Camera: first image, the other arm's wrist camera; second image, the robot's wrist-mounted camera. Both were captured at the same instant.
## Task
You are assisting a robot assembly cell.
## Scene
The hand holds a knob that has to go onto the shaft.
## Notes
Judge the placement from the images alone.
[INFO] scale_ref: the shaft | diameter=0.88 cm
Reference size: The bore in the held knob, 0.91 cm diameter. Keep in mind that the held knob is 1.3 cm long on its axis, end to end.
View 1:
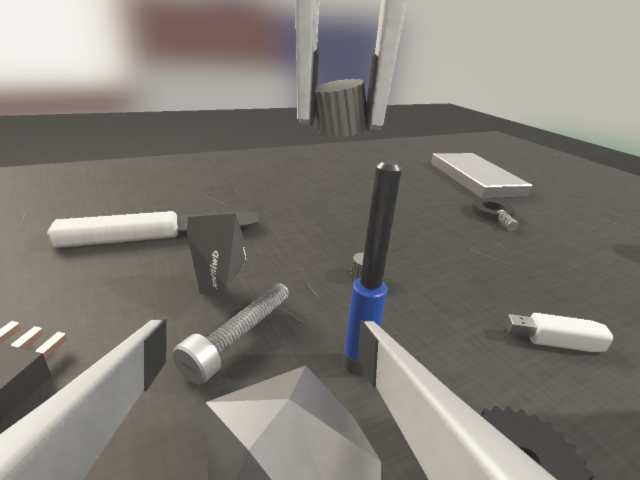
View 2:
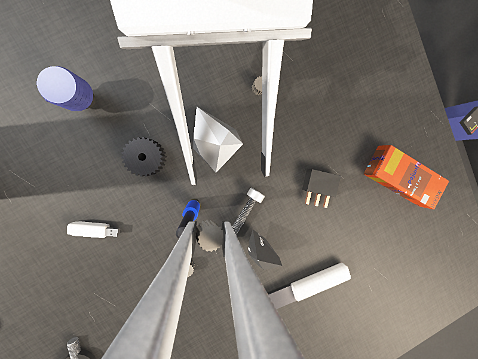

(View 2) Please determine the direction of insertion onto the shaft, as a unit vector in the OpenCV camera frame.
[-0.13, -0.09, 0.99]

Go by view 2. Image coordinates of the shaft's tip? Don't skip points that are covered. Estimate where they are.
[182, 234]

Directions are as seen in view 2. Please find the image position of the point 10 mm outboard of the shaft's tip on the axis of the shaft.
[179, 239]

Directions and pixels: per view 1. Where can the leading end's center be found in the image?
[343, 129]

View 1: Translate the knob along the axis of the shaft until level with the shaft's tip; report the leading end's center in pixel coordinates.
[340, 163]

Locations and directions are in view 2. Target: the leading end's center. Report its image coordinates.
[206, 231]

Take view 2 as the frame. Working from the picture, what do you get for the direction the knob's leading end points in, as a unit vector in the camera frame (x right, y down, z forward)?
[-0.35, -0.03, 0.94]

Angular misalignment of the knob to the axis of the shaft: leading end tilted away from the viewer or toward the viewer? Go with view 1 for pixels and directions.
away

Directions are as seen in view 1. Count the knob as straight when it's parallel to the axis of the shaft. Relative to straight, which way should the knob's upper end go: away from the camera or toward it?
Its upper end should go away from the camera.

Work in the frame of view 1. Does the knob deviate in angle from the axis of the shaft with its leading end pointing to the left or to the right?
right

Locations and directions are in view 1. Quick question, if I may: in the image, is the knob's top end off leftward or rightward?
It is off 12° leftward.

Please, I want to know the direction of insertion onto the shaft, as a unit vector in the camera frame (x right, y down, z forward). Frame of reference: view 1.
[-0.07, 0.87, 0.49]

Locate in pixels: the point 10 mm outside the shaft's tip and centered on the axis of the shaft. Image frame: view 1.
[394, 132]

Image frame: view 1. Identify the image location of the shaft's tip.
[389, 162]

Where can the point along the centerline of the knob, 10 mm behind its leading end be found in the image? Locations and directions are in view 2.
[210, 236]

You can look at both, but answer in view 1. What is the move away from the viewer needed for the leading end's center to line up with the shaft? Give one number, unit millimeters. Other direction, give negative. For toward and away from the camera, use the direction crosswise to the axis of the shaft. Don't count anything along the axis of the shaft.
6.7

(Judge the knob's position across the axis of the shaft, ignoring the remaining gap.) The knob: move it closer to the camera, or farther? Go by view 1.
Farther

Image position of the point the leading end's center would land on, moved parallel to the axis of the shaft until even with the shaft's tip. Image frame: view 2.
[207, 226]

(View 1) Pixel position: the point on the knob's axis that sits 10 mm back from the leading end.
[339, 96]

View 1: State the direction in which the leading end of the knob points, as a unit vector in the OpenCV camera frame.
[0.16, 0.83, 0.53]

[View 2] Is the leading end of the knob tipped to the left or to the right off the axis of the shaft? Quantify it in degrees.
left, 12°

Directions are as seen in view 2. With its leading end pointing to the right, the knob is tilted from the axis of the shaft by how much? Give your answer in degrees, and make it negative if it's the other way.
-12
